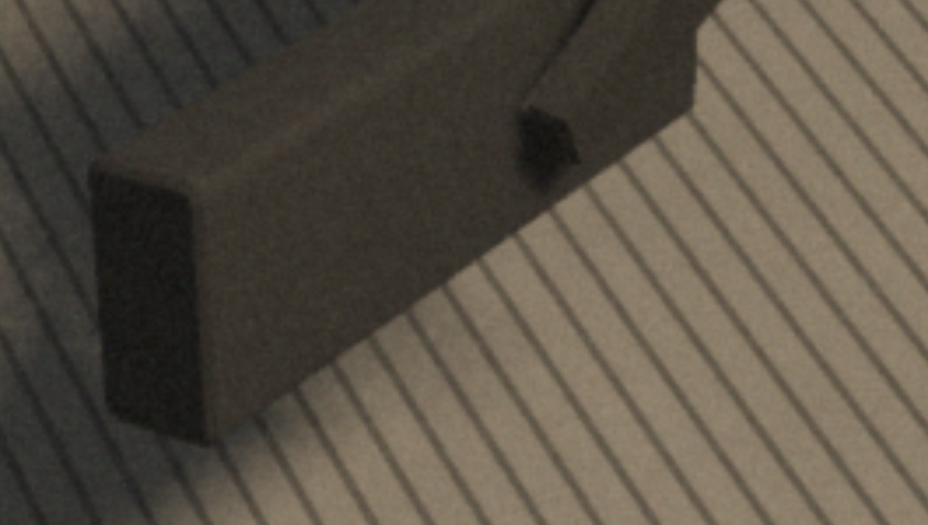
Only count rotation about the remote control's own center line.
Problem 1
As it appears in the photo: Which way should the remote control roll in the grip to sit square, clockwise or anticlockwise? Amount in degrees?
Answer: Clockwise, 11°
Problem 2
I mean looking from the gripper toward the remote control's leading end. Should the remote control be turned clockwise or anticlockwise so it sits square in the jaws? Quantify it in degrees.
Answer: Anticlockwise, 11°
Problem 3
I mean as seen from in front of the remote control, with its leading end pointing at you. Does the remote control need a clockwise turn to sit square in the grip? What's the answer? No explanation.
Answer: Yes
